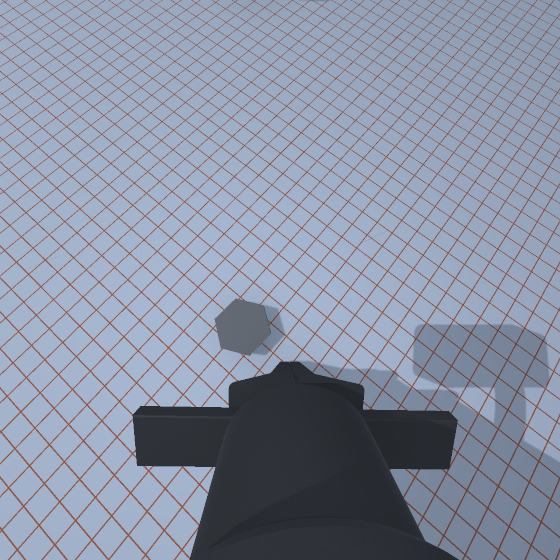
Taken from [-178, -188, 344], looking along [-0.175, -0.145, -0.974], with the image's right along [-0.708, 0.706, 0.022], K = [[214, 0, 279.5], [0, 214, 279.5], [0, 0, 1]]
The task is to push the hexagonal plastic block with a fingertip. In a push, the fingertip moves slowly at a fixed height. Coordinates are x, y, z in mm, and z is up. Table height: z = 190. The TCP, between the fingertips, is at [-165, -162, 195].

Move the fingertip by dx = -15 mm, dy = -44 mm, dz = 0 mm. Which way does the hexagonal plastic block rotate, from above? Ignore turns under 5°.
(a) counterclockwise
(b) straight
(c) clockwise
a

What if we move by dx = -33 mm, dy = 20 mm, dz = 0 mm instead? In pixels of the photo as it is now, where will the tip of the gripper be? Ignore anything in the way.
[345, 356]

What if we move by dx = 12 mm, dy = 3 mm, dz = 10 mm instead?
[280, 395]
